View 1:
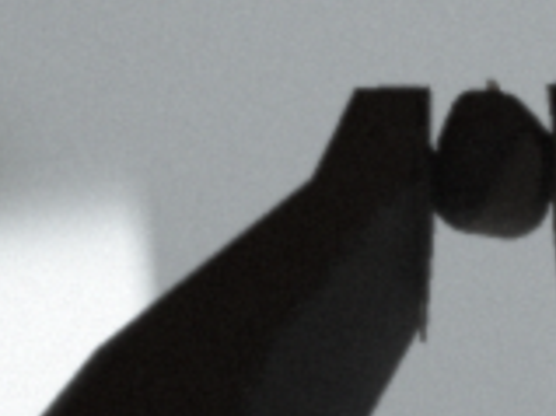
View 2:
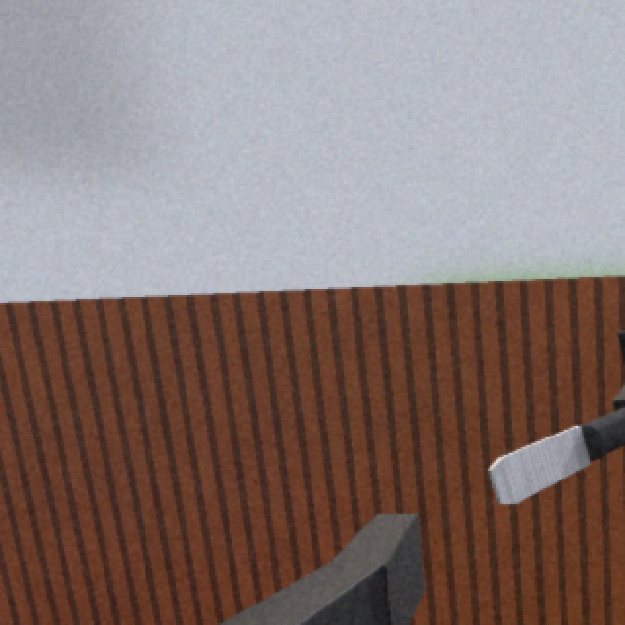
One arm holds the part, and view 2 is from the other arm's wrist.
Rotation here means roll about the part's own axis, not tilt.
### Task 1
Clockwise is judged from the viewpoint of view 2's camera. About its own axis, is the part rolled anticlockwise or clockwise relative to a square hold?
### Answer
anticlockwise
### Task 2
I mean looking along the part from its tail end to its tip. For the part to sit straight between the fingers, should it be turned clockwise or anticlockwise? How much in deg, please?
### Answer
10° anticlockwise
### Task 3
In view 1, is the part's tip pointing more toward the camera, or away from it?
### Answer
away
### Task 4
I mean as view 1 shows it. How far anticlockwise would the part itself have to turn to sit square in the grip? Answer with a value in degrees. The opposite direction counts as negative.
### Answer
10
